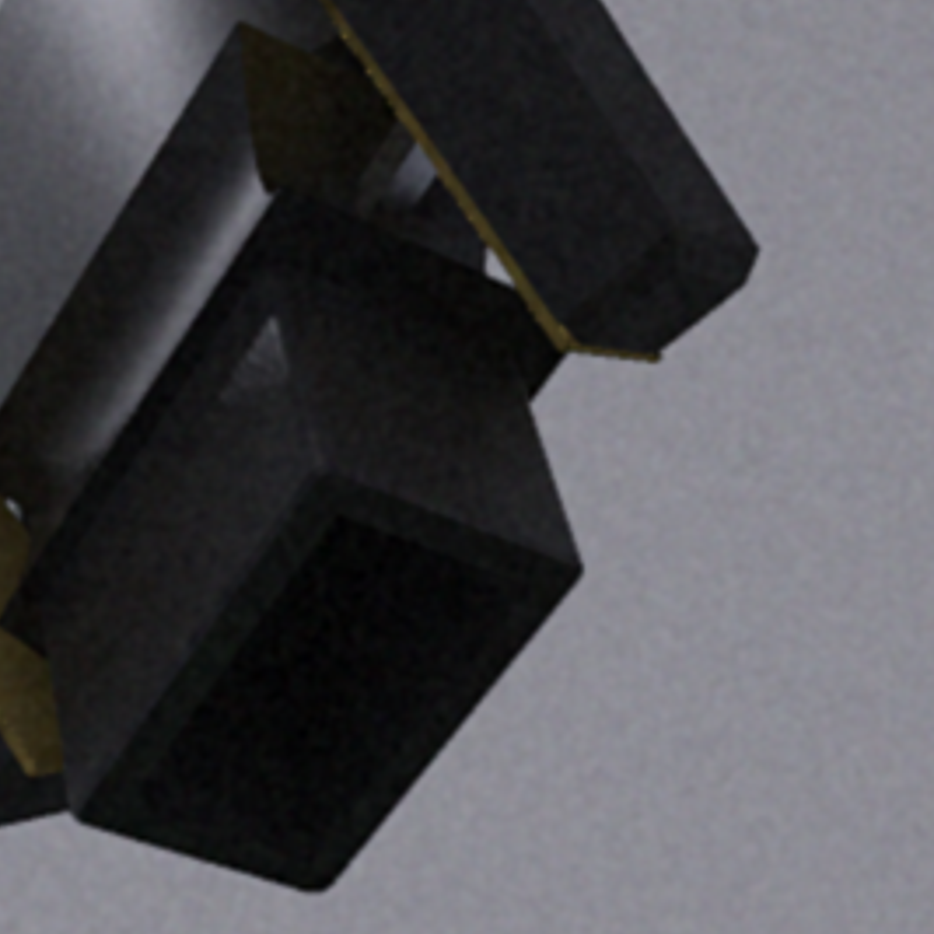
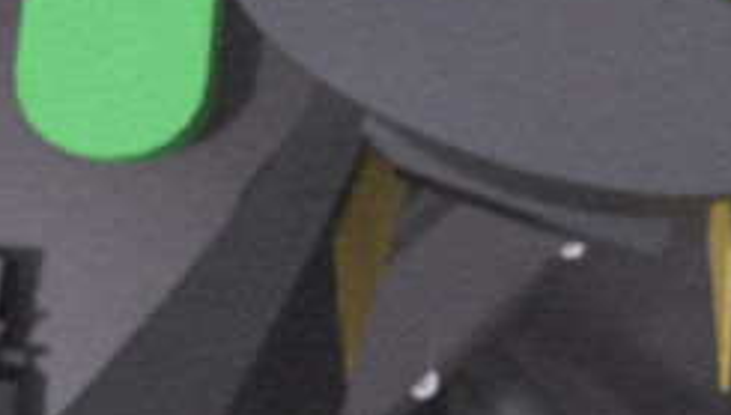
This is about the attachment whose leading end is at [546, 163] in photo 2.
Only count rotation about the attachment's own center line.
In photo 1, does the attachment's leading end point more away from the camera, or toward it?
toward

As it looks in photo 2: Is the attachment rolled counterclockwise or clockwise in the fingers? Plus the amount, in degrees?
clockwise, 18 degrees

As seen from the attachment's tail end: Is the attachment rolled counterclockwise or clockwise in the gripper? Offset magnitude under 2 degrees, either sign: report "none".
clockwise
